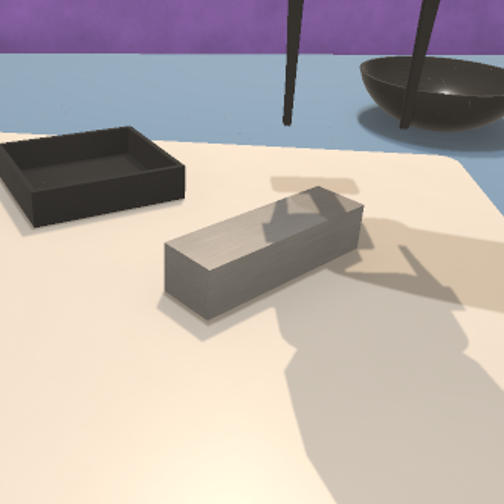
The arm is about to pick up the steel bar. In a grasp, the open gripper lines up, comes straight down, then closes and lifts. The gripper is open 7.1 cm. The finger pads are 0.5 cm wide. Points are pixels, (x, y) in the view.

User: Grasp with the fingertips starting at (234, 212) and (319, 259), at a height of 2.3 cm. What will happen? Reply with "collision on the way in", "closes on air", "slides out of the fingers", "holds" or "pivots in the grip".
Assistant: holds
